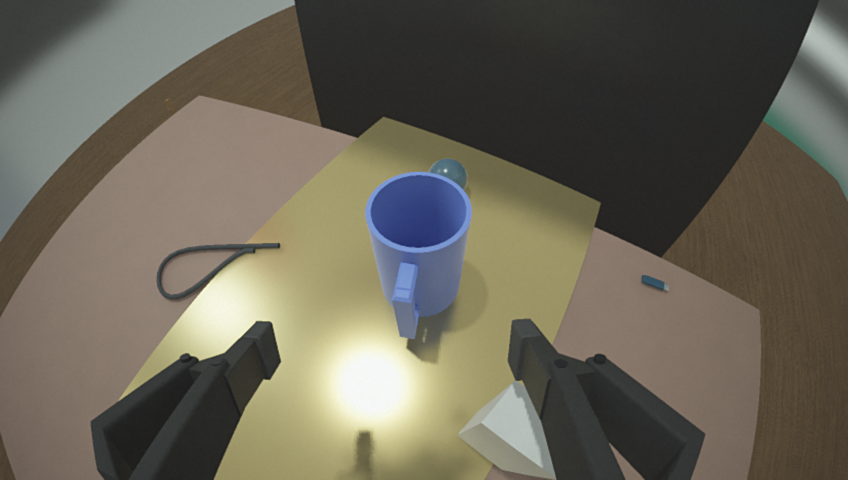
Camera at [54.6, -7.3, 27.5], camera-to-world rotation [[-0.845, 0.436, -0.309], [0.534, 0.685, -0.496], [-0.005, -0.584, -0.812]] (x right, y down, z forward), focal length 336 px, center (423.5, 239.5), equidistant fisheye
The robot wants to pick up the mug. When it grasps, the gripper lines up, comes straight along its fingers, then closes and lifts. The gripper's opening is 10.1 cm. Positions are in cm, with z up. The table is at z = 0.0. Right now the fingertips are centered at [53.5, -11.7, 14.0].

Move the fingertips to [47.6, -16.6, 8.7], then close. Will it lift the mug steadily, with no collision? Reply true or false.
true
